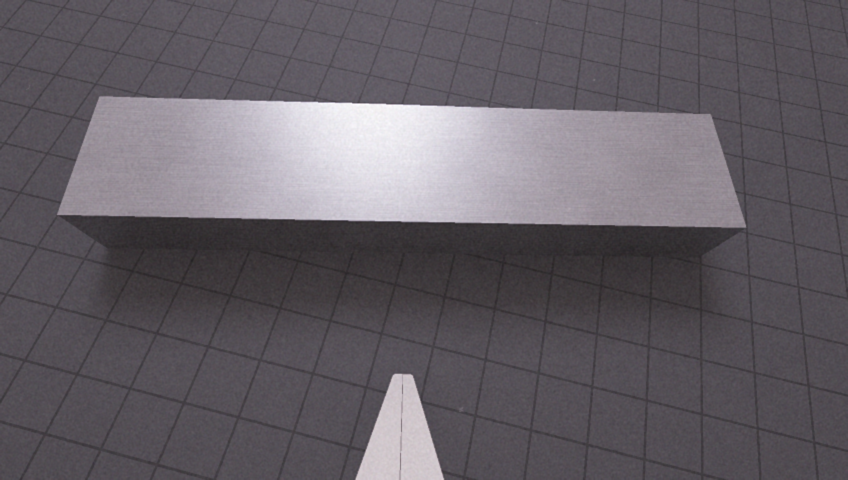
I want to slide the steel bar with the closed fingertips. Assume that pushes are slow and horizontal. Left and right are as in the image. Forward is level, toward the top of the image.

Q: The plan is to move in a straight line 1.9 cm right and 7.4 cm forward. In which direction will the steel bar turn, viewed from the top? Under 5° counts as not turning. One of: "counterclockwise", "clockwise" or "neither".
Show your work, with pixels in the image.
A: The push goes from (402, 380) to (460, 158).
In the image, it goes mostly up.
The center of mass is at (412, 180). Projected to the push's height, it's at (411, 189).
The push's line passes right of the center of mass.
Pushing up, right of the center of mass, turns it counterclockwise.
Answer: counterclockwise

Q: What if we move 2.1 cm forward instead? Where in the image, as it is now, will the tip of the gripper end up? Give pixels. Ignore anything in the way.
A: (404, 307)
